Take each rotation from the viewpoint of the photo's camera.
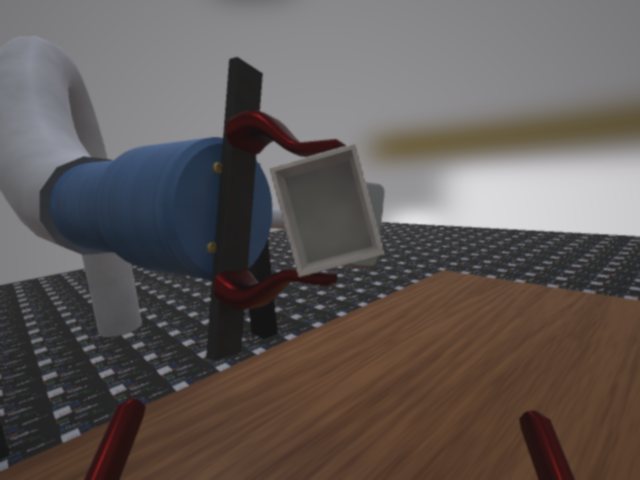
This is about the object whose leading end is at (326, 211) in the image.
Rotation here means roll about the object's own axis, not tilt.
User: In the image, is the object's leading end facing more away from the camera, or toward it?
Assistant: toward
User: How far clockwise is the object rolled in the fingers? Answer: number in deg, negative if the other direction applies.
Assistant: -19
